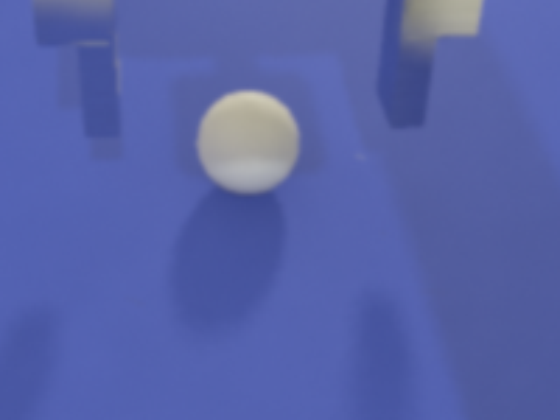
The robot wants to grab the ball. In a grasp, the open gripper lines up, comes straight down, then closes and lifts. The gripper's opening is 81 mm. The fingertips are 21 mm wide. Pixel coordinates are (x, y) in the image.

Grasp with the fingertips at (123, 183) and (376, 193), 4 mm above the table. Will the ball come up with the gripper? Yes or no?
Yes
